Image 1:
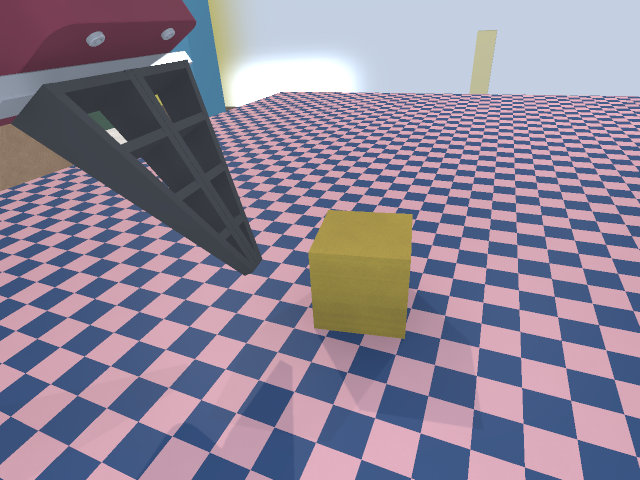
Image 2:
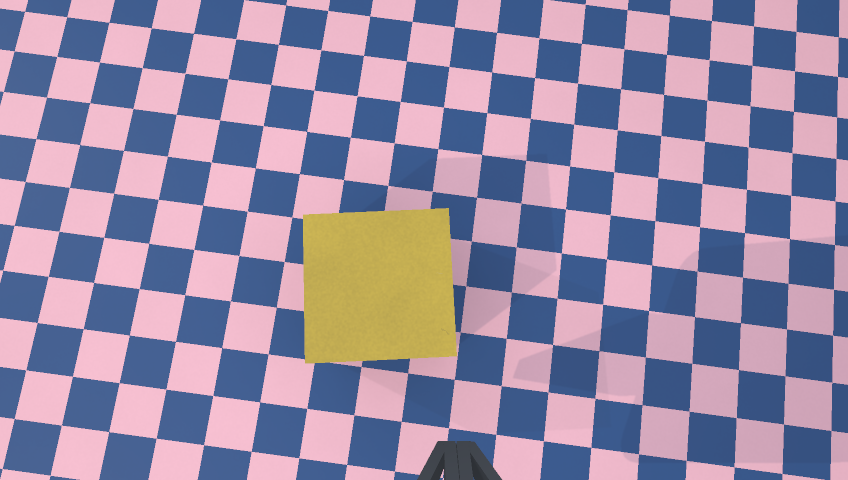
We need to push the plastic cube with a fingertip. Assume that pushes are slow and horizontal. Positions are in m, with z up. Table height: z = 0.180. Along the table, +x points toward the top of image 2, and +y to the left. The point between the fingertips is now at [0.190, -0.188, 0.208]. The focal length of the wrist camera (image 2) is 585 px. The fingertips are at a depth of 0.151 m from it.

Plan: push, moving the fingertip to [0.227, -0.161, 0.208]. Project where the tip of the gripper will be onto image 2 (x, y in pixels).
[355, 304]

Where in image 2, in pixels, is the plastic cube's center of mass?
[382, 289]

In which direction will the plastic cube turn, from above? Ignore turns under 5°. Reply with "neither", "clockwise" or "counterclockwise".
clockwise

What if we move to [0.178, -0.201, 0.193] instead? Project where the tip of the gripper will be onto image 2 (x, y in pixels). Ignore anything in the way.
[499, 479]

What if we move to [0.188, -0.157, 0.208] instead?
[335, 456]

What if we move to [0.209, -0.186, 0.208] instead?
[450, 370]

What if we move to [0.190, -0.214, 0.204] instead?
[553, 445]
